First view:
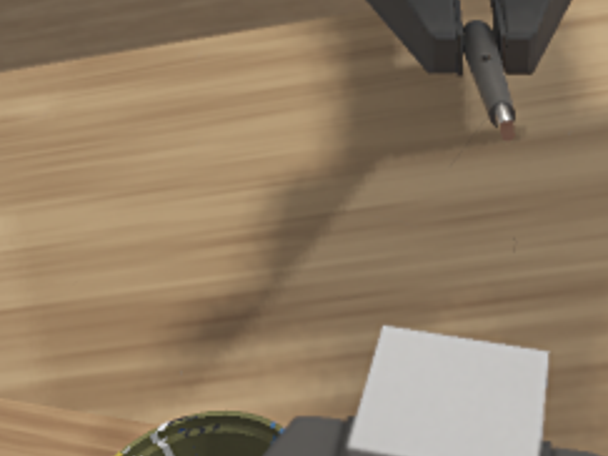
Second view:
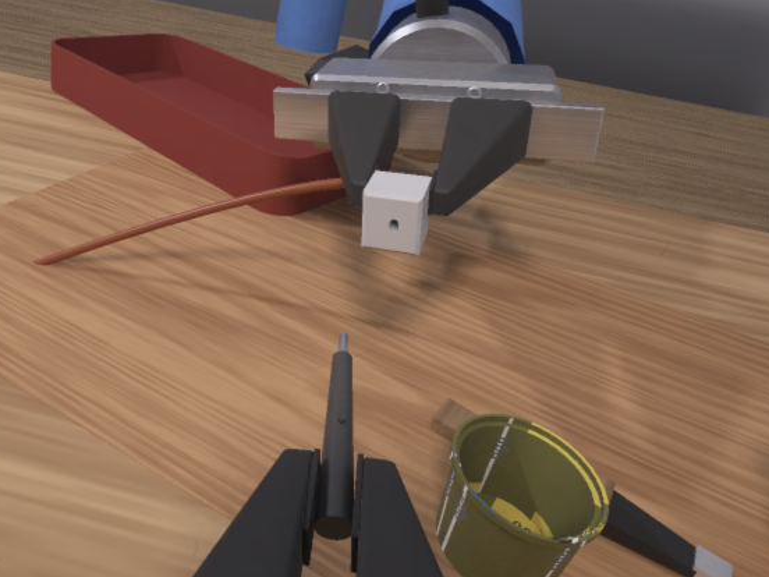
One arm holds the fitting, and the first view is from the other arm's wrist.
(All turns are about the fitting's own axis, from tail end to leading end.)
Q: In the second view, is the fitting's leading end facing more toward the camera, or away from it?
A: away

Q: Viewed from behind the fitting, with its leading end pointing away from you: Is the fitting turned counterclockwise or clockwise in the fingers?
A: clockwise
